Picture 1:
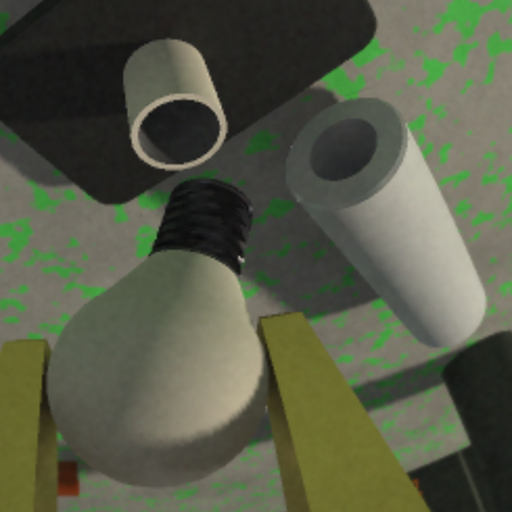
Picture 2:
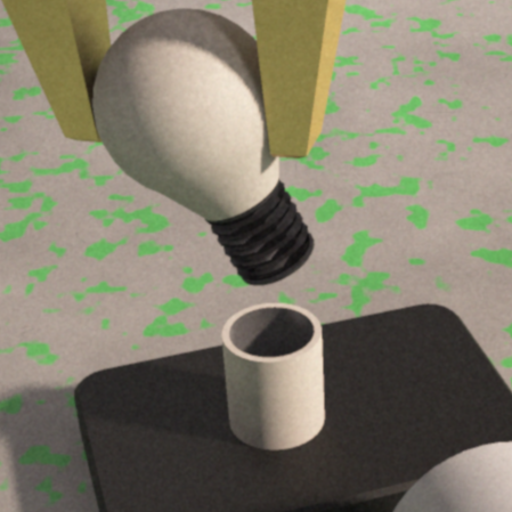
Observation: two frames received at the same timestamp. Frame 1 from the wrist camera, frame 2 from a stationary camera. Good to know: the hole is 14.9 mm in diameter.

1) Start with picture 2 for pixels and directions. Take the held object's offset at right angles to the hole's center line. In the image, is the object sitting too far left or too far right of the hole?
Right
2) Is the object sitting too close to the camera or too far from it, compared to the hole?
Too close
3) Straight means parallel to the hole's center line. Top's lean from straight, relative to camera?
2.3° away from the camera.
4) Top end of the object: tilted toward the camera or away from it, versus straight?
Away
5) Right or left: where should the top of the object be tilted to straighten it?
right
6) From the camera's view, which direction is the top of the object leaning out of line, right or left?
Left
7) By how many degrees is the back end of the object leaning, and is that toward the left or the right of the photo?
23.7°, toward the left.
